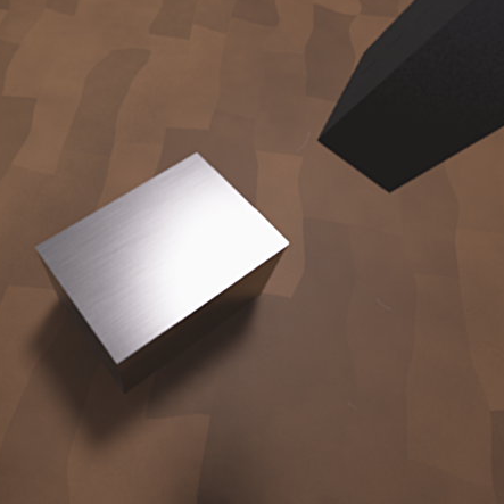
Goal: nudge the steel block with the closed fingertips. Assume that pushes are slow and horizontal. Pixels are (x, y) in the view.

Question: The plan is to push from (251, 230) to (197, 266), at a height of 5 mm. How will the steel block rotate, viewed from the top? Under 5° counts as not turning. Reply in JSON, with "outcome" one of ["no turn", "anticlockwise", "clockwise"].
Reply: {"outcome": "no turn"}
